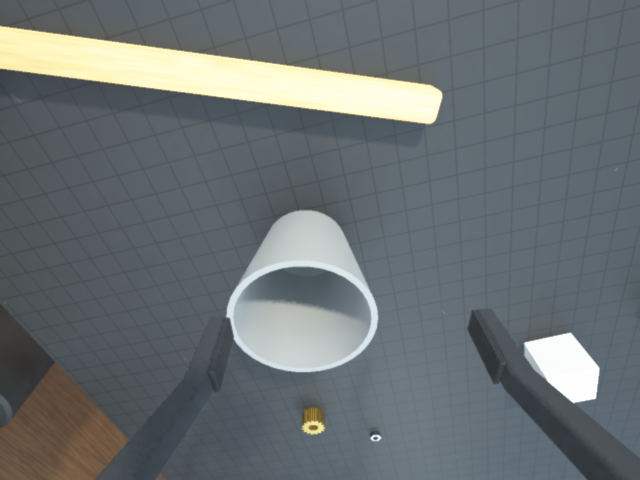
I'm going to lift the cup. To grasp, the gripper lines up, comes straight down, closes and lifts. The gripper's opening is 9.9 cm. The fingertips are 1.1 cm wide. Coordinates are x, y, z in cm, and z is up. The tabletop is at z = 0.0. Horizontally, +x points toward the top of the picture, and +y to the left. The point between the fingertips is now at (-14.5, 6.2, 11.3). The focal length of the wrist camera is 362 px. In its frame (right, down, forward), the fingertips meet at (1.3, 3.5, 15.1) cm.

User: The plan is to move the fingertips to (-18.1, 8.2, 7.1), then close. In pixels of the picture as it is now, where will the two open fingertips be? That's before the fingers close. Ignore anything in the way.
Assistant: (220, 319) and (394, 313)

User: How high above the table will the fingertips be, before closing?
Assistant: 7.1 cm

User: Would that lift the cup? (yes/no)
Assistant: yes

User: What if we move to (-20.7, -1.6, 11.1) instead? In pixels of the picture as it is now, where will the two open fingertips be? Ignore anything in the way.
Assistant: (400, 411) and (594, 405)

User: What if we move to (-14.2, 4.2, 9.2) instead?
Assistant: (284, 287) and (499, 281)
